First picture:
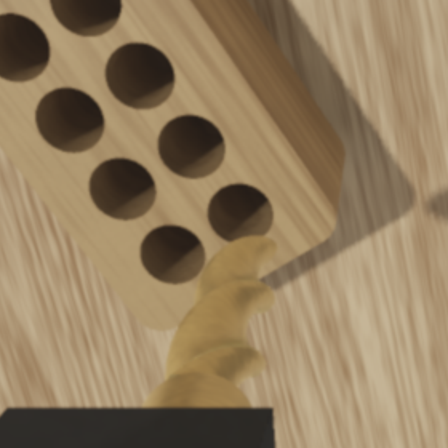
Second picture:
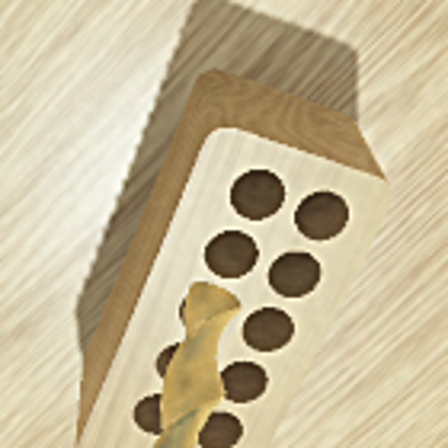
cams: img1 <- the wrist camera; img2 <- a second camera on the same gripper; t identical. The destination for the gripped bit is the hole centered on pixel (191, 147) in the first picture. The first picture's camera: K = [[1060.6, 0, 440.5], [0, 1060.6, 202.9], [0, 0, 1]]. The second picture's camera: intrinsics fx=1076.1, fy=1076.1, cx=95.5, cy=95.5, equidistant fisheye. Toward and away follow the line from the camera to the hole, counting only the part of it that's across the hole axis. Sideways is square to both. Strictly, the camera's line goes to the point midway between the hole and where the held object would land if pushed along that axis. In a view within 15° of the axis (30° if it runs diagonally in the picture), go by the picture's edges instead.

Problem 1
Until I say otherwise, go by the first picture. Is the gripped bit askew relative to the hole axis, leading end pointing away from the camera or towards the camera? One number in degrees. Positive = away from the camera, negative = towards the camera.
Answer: 10.9
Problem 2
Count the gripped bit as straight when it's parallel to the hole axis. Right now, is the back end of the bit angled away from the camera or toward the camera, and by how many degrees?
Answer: Toward the camera, 10.9 degrees
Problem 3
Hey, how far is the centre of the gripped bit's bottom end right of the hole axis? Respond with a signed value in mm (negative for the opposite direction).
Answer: 15
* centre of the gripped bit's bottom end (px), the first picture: [246, 259]
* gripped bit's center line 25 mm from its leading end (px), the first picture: [232, 306]
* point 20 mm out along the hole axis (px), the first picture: [169, 183]
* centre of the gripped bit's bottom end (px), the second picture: [215, 296]
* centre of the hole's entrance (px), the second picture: [231, 254]
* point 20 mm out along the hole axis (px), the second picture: [238, 299]
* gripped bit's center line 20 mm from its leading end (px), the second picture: [200, 361]
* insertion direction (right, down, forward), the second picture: [0.04, -0.32, 0.95]
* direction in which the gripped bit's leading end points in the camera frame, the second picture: [0.22, -0.37, 0.90]
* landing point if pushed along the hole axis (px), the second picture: [202, 196]
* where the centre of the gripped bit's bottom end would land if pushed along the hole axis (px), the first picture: [277, 165]
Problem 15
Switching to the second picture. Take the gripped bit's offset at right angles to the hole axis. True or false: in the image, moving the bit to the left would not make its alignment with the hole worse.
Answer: False
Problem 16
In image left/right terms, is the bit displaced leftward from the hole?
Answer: Yes
